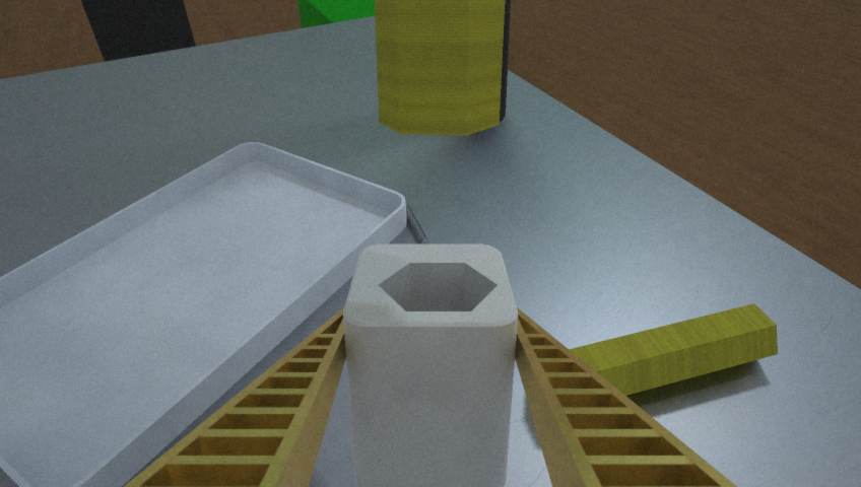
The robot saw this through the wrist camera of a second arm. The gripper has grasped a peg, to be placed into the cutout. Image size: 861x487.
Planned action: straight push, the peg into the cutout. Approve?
No. Twist the peg 6 degrees counterclockwise, as seen from its tail end. Then guide it straight in.
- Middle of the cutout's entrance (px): [437, 285]
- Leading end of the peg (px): [438, 123]
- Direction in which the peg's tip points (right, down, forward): [0.00, 0.92, 0.40]
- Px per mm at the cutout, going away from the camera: 1.6
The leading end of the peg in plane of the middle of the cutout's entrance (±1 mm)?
No
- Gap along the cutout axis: 45 mm
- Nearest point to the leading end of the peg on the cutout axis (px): [438, 123]
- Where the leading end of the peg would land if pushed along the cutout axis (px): [437, 285]
